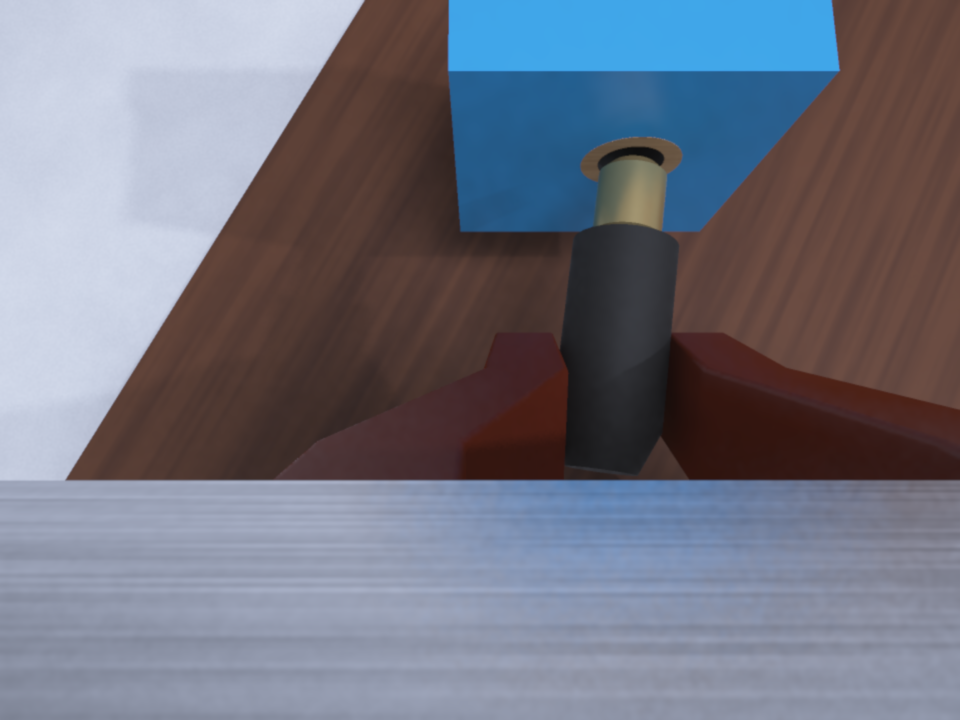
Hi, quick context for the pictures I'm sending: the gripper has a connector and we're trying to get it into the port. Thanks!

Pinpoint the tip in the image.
[633, 167]
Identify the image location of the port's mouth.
[630, 162]
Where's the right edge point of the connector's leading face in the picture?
[657, 167]
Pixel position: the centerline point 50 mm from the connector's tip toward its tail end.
[601, 463]
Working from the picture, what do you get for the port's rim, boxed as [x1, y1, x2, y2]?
[597, 146, 664, 177]
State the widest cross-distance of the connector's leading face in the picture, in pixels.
47 px
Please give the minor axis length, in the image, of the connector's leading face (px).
23 px
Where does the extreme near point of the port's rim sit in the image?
[629, 146]
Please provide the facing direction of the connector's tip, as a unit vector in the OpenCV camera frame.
[0.14, -0.97, 0.18]
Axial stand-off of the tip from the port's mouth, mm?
3.0 mm
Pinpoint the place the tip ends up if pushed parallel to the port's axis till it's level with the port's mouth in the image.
[632, 150]
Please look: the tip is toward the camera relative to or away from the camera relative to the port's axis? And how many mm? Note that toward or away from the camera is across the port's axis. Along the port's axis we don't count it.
toward, 4.2 mm
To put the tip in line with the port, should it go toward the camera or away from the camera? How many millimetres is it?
away, 4.2 mm
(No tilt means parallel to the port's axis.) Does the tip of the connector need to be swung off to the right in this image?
No.
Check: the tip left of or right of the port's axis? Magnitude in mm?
right, 0.5 mm
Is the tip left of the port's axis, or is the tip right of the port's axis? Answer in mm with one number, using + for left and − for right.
-0.5
